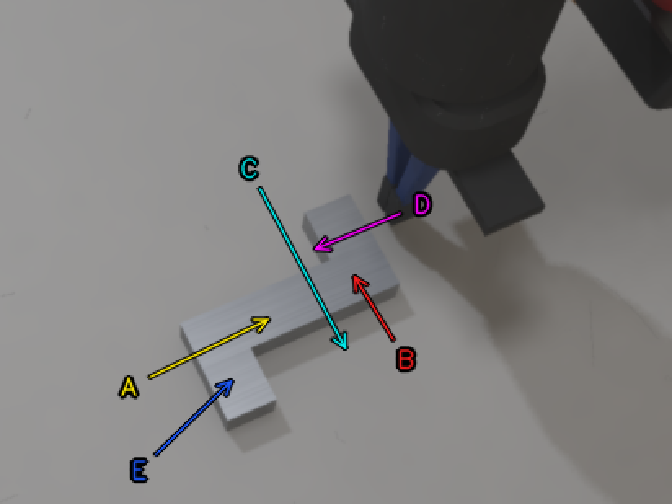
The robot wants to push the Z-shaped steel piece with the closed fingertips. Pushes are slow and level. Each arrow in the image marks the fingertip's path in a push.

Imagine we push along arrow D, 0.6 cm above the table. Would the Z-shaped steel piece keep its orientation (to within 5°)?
No.

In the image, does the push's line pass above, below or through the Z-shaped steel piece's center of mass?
Above it

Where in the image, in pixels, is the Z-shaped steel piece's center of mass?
(289, 309)

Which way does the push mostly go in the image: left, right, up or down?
left
